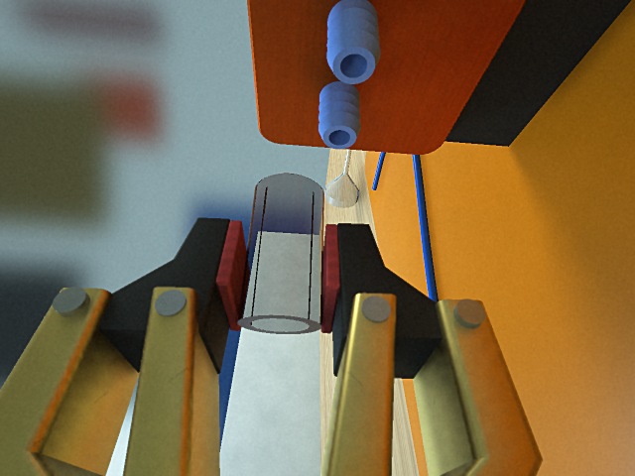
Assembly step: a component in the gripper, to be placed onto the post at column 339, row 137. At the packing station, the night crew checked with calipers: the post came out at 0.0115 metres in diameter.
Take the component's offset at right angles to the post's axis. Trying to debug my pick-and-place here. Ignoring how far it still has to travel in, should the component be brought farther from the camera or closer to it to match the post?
Closer
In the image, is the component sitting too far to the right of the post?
No
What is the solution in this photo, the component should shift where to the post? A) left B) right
B
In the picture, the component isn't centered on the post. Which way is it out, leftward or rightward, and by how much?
Leftward, 12.1 mm
